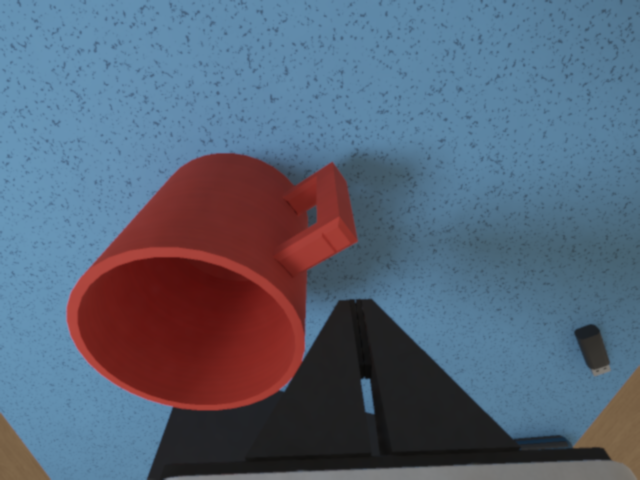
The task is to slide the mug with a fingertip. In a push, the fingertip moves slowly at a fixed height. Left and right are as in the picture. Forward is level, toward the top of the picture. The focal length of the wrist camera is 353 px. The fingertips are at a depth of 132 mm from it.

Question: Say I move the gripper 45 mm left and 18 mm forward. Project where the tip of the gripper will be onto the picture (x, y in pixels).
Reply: (228, 267)

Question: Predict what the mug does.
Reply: It slides, and turns counterclockwise by about 30° (seen from above).

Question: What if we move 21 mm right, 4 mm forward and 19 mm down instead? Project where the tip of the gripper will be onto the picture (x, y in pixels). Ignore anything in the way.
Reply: (402, 265)

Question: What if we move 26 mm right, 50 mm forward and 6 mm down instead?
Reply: (444, 171)

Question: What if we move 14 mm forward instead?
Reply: (356, 275)

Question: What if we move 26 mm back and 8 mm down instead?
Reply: (349, 337)

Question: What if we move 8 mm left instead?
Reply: (334, 305)

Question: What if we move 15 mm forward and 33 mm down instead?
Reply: (349, 225)

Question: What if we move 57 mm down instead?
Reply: (344, 227)
